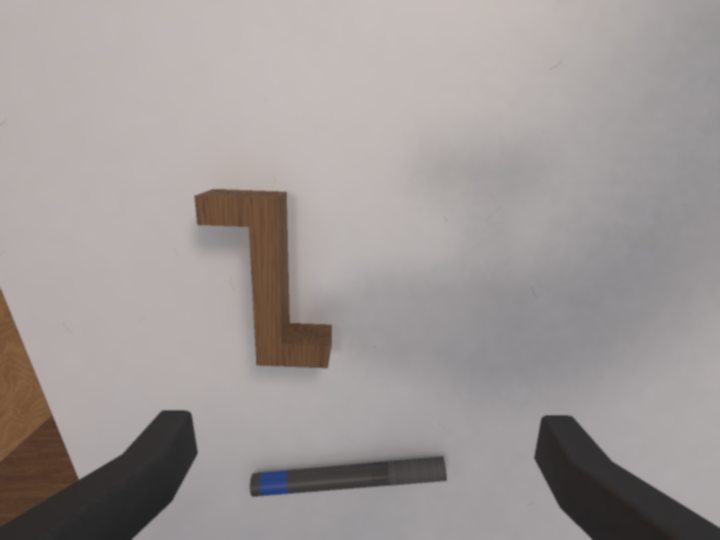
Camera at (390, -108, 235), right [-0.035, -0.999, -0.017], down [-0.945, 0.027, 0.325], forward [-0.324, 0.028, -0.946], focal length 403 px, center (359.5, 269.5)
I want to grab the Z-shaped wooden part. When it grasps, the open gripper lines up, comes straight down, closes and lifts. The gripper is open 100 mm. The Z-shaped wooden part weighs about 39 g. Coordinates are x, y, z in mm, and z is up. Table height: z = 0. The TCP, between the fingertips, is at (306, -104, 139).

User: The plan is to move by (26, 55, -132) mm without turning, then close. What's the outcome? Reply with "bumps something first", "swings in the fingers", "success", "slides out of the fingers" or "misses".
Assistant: success
